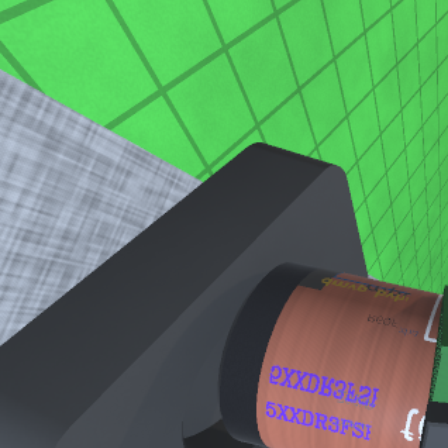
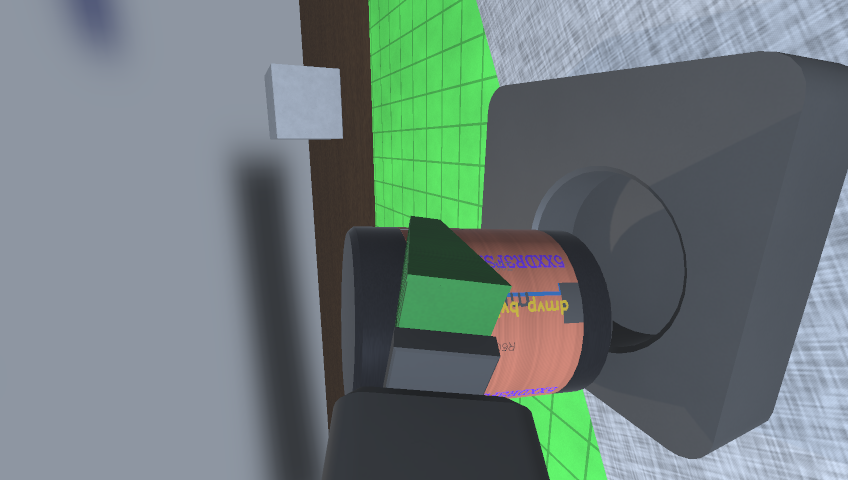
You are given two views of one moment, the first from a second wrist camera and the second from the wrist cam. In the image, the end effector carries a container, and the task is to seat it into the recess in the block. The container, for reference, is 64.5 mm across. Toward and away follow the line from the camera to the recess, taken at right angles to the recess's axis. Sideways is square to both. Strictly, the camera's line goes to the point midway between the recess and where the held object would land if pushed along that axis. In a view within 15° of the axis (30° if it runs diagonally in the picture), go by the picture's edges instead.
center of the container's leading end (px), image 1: [271, 348]
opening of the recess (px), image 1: [264, 381]
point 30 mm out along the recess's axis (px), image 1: [329, 409]
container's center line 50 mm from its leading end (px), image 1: [406, 379]
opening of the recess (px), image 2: [592, 259]
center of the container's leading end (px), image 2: [559, 308]
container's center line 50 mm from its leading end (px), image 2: [444, 312]
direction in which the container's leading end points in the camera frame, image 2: [0.96, 0.01, 0.26]
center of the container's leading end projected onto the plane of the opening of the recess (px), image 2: [573, 304]
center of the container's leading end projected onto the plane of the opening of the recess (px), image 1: [253, 340]
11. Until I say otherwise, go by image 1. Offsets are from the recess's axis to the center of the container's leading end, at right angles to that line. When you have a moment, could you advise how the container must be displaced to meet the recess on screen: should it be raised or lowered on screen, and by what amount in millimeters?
Lowered, 12 mm
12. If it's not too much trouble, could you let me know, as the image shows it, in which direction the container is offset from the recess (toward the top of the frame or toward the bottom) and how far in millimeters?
Toward the top of the frame, 12 mm
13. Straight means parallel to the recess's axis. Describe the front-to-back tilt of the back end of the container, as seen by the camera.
Leaning away from the camera
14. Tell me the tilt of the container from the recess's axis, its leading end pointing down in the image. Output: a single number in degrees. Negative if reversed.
10
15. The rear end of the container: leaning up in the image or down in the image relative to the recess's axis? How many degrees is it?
up, 10°
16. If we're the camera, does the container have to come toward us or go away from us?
away from us
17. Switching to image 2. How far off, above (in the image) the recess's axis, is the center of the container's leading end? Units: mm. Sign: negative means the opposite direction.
-16
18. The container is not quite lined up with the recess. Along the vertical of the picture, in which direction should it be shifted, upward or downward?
Upward
